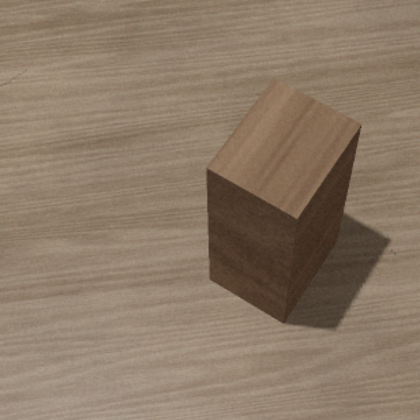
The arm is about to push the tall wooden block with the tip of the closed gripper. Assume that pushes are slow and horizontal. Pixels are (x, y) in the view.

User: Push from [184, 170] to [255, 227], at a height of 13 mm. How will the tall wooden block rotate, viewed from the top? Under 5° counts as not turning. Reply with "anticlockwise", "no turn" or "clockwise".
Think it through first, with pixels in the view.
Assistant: In the view, it goes mostly right.
The center of mass is at [279, 208]. Projected to the push's height, it's at [275, 244].
The push's line passes through the center of mass.
Pushing right, through the center of mass, slides it with almost no turn.
Answer: no turn
